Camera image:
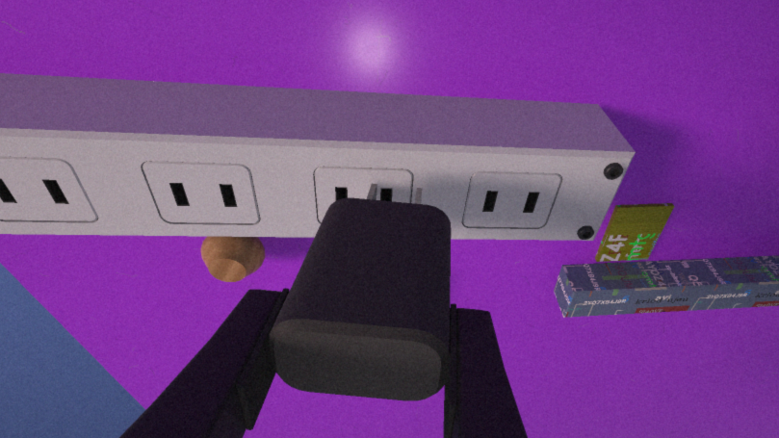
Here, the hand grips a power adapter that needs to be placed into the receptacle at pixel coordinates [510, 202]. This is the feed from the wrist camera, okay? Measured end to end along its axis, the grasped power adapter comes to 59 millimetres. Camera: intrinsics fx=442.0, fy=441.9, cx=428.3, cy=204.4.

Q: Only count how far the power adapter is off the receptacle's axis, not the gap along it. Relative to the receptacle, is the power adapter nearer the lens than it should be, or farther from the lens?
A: Nearer

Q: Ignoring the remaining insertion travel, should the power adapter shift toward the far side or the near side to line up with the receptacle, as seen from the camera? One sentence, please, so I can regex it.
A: It should shift toward the far side.

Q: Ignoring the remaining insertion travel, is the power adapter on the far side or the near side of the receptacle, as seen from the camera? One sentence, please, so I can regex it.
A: It is on the near side.

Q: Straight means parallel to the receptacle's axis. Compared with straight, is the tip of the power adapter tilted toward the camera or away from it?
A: The tip is tilted 11° away from the camera.

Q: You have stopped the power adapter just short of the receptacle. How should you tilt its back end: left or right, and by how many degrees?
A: Right, 6°

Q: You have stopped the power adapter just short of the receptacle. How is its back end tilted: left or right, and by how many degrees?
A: Left, 6°

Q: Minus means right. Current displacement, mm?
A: 32.2 mm
